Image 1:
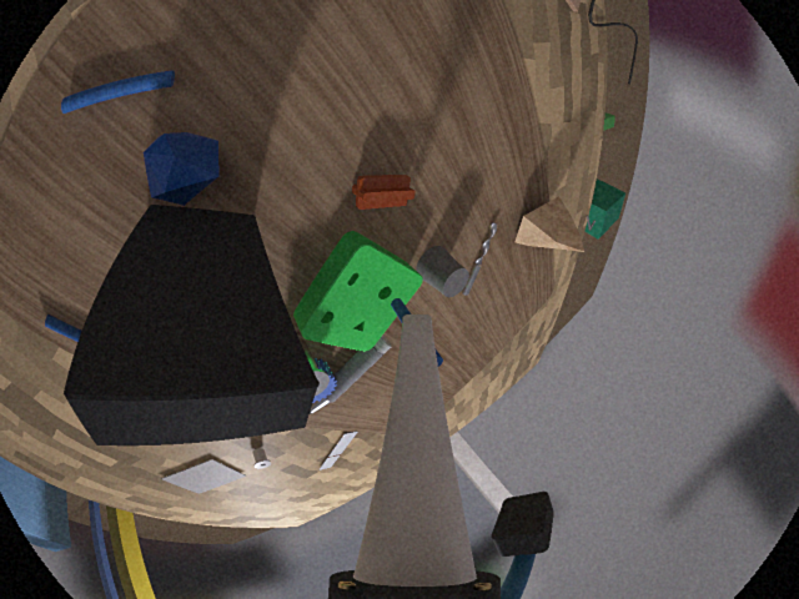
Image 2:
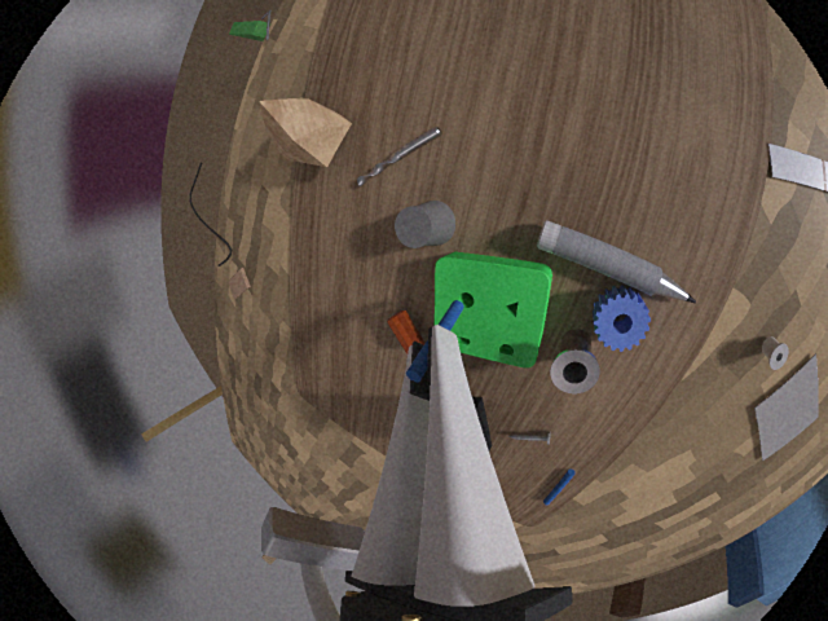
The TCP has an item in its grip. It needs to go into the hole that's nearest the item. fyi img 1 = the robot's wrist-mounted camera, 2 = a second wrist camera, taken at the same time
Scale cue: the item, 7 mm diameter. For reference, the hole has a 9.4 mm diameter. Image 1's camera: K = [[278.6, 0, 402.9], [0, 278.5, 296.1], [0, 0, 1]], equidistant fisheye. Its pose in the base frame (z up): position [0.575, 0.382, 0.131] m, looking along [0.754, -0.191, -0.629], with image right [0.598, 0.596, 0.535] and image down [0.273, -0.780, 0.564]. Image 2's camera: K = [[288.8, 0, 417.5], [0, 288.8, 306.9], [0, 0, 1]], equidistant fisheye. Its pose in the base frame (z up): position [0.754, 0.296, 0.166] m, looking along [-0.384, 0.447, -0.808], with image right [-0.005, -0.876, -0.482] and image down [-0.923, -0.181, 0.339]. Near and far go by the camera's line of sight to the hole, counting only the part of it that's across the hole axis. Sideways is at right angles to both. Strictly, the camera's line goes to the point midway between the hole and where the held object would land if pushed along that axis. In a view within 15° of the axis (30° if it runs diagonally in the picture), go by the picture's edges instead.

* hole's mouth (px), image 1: (385, 293)
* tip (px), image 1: (396, 303)
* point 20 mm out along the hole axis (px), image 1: (402, 313)
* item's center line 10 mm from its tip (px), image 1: (402, 312)
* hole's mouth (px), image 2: (466, 300)
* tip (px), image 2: (457, 305)
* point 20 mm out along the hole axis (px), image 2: (453, 312)
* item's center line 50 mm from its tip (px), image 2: (415, 372)
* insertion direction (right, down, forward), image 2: [0.48, -0.34, 0.81]
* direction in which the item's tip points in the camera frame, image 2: [0.45, -0.58, 0.68]
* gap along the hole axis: 11.5 mm
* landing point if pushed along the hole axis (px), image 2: (465, 298)
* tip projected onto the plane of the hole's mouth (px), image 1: (386, 292)
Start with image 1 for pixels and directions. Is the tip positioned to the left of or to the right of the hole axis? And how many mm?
right, 1.0 mm
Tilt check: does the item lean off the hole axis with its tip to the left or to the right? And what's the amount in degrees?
right, 5°
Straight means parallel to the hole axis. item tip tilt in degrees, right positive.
5
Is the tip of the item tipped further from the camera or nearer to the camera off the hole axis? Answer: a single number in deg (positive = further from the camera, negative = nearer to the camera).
15
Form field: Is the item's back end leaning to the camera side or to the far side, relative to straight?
The back end leans 15° to the camera side.
